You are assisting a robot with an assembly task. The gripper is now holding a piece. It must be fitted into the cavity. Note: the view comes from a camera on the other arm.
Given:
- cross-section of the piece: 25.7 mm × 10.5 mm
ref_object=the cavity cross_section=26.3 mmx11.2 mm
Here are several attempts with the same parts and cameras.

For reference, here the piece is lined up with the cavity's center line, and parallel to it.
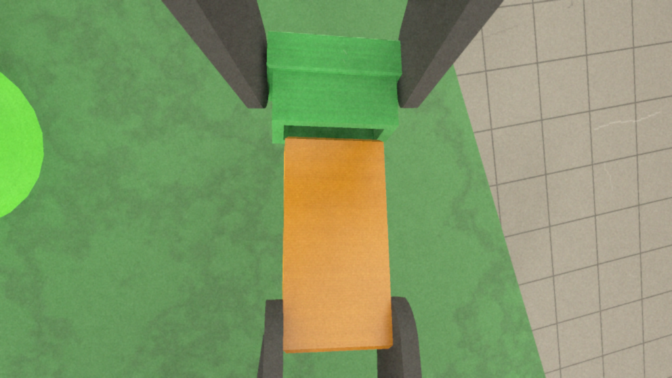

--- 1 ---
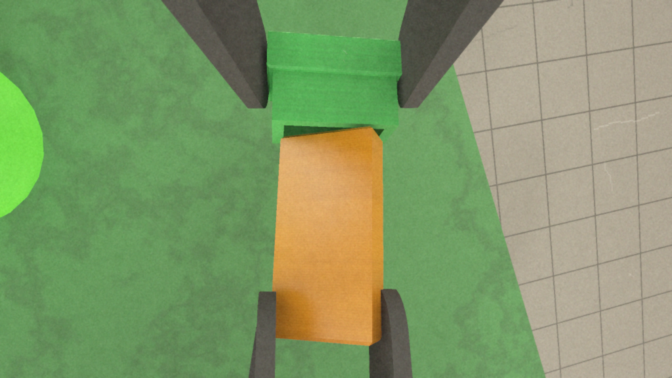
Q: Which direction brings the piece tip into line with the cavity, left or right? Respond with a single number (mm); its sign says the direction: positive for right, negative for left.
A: 0.1

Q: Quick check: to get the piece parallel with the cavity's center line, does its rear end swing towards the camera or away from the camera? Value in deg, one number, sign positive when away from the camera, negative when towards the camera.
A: 0

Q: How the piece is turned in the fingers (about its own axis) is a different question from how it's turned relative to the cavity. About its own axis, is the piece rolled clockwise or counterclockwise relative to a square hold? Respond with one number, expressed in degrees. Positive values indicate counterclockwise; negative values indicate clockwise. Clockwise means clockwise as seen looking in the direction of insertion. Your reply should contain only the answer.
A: 29

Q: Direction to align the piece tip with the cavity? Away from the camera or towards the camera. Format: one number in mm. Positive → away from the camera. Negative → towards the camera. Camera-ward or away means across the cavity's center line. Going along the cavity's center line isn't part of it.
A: -0.1
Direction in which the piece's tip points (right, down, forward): [0.02, -0.97, 0.23]

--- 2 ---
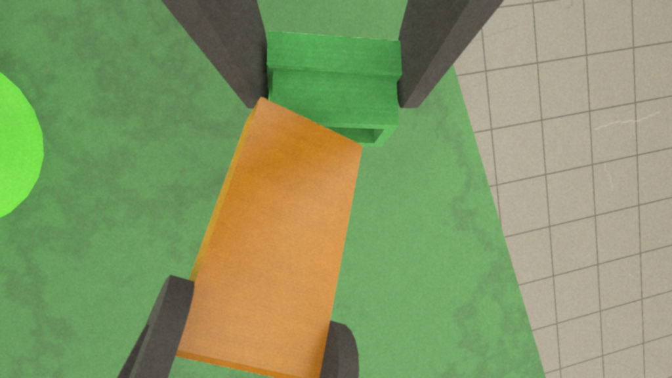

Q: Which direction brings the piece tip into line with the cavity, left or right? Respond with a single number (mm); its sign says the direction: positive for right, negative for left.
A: 6.7

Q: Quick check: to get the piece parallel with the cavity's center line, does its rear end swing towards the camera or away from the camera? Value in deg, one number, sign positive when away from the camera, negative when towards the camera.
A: 14

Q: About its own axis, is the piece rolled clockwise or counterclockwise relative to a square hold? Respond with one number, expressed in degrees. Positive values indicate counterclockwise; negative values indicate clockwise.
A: 0

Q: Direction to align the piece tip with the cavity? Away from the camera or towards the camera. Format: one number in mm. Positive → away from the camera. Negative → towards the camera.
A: 14.3
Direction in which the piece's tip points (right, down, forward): [0.18, -0.87, 0.45]

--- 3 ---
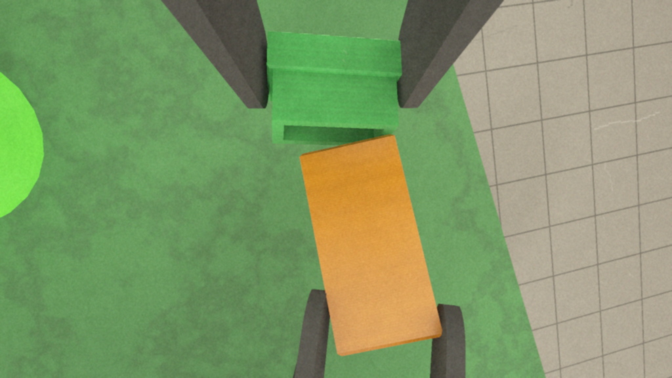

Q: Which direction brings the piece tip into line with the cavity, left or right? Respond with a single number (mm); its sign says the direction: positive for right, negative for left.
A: -4.1

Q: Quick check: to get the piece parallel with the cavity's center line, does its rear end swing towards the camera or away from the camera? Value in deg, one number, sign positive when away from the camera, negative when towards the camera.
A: -2

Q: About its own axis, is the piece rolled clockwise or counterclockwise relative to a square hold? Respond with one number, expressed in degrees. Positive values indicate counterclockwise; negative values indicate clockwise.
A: -1

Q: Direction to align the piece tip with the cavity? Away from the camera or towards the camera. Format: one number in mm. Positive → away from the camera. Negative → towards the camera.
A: -2.4
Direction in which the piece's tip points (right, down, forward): [-0.20, -0.96, 0.19]

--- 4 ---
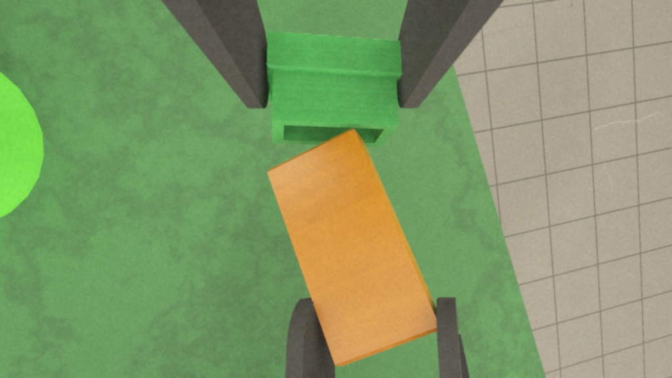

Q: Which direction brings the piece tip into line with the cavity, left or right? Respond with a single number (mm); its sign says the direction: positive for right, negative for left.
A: 4.7

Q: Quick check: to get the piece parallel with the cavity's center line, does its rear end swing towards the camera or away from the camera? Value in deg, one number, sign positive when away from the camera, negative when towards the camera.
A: 5

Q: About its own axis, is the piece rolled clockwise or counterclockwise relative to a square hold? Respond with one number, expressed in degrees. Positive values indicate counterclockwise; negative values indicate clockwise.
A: 0

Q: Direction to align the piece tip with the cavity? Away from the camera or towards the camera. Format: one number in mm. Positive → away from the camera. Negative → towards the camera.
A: -0.7
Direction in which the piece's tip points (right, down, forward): [-0.36, -0.89, 0.27]

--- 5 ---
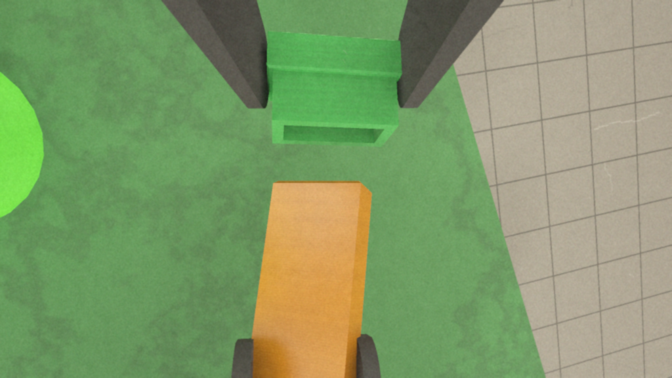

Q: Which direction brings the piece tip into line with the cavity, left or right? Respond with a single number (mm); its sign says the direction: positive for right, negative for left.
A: 2.7

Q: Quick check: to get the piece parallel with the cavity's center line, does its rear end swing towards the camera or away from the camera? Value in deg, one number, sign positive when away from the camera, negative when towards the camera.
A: 1

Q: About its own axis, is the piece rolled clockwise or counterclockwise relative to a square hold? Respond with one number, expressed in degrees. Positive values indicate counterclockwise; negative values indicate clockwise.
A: 29

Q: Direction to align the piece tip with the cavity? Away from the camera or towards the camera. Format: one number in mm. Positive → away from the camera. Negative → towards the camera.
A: -6.0
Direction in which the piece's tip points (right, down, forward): [0.10, -0.97, 0.23]

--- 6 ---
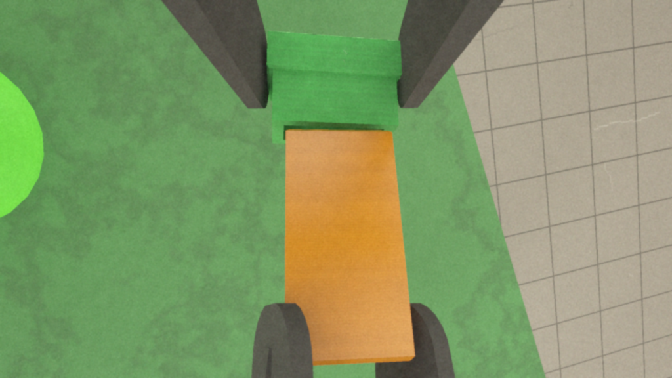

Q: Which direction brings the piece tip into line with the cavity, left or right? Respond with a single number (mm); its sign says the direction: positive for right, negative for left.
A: -1.4

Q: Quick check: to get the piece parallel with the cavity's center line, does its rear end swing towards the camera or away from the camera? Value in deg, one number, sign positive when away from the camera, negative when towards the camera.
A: 8

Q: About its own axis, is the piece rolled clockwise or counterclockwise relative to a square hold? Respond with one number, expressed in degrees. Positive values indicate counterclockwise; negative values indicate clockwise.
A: 21

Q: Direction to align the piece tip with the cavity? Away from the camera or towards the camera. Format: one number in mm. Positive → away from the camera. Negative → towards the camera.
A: 7.1
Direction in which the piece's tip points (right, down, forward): [-0.04, -0.94, 0.35]

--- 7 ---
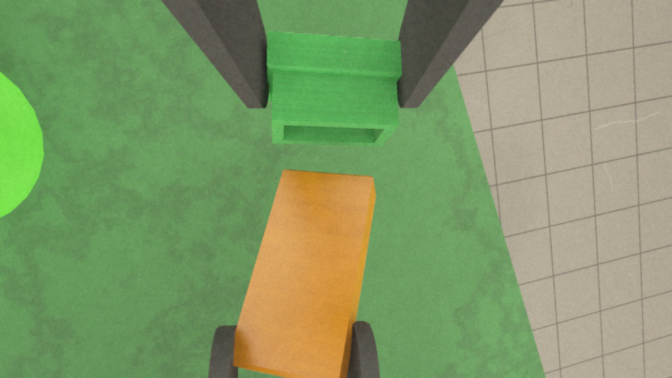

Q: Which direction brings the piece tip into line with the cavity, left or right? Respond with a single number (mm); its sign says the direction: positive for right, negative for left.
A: 0.6

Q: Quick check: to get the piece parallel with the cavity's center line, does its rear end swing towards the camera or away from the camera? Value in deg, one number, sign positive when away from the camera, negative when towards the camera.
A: 15

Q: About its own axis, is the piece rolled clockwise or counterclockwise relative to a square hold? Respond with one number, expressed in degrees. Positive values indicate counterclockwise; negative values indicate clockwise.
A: 18

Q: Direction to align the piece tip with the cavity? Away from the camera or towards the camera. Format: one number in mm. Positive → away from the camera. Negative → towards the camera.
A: -8.3
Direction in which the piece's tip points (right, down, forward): [0.19, -0.87, 0.46]
